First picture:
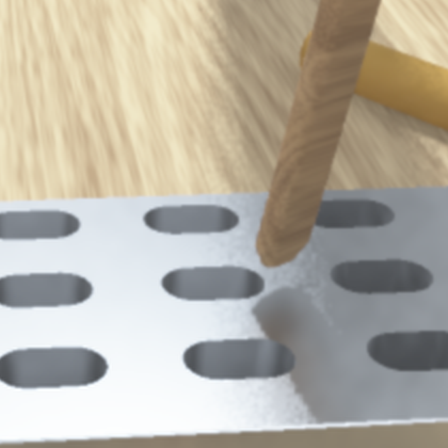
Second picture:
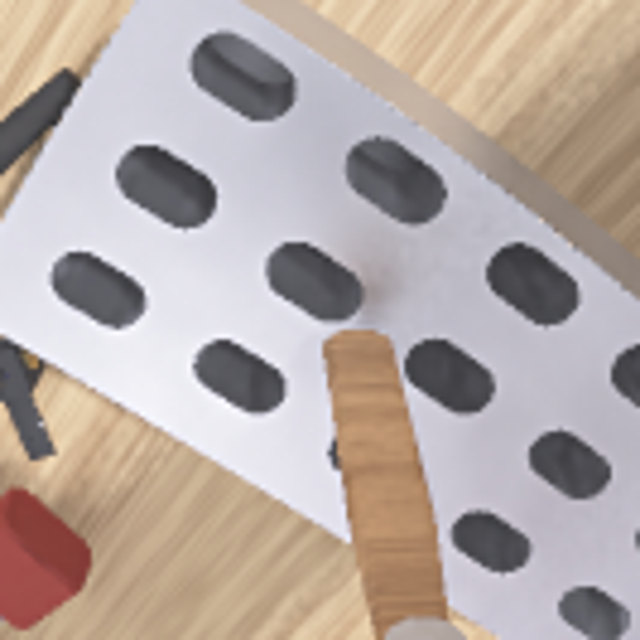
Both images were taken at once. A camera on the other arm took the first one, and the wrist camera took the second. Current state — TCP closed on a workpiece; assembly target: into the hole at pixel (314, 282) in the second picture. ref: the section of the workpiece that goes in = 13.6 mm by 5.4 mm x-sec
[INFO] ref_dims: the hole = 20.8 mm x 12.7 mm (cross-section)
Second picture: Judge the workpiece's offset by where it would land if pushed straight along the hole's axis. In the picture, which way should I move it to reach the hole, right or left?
left
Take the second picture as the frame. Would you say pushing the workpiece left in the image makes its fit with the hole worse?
No
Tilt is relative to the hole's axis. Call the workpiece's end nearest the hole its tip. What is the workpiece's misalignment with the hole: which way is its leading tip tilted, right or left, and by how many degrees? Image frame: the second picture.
Left, 5.8 degrees
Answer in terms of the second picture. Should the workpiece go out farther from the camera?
No
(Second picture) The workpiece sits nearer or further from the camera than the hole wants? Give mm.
Further, 8.6 mm.
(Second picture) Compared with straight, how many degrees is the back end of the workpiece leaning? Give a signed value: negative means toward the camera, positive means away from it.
+4.3°
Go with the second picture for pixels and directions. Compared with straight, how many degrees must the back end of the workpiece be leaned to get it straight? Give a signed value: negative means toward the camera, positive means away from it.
-4.3°
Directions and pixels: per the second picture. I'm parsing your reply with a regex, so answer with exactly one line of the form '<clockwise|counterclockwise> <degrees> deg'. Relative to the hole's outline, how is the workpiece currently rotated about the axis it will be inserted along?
counterclockwise 36.7 deg
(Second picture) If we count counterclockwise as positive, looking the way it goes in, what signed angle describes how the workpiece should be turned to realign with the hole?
-36.7°
